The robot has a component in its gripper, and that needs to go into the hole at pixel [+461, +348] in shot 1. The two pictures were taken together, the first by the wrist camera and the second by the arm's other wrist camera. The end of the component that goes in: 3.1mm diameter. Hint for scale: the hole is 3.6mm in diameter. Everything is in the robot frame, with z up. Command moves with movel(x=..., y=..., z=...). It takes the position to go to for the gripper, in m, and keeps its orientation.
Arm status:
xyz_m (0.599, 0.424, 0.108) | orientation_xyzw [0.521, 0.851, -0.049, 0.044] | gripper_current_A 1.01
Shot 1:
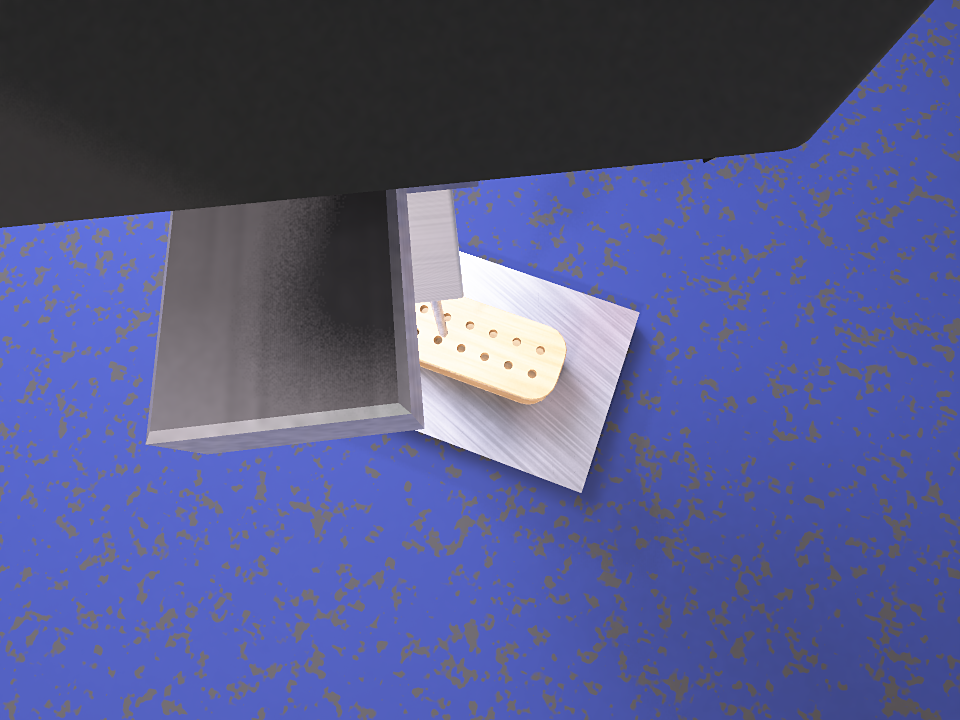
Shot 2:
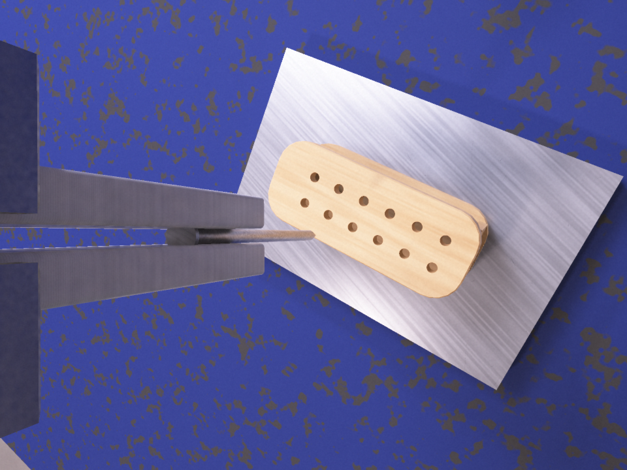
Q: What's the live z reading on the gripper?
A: 0.108

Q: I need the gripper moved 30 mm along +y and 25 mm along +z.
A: movel(x=0.599, y=0.454, z=0.133)
